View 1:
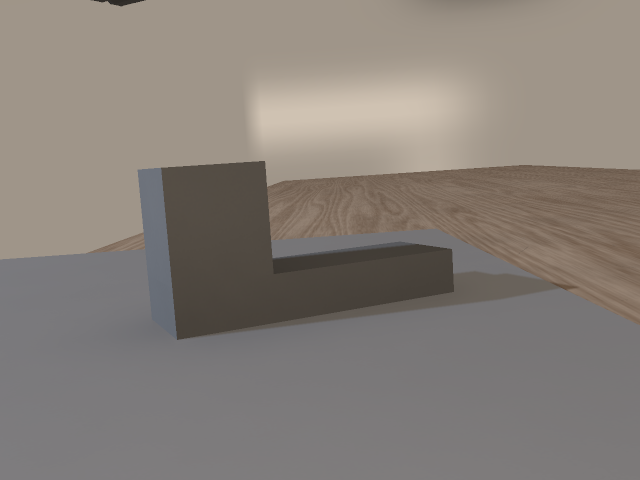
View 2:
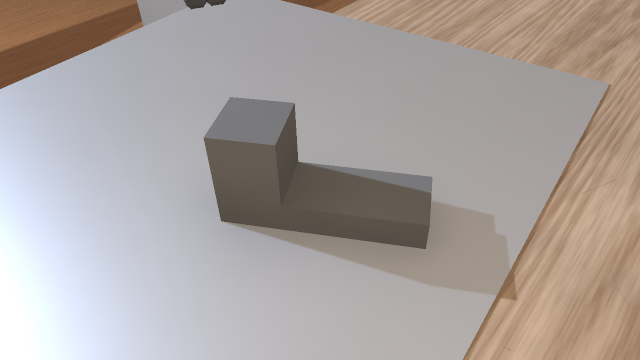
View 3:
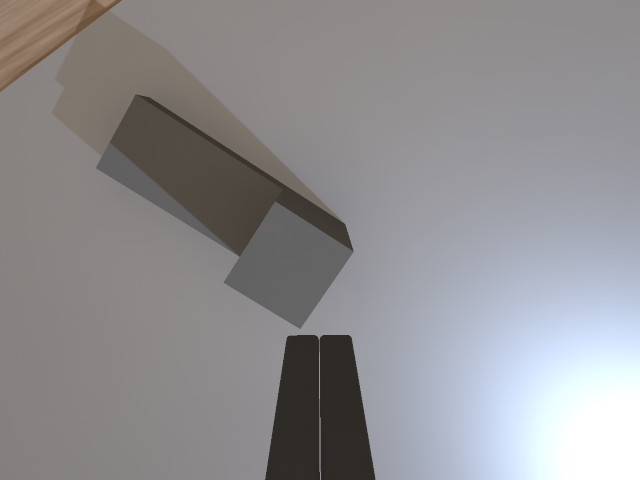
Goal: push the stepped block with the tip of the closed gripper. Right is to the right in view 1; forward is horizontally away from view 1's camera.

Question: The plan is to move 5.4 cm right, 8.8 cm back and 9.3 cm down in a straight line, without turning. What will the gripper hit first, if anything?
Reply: Nothing
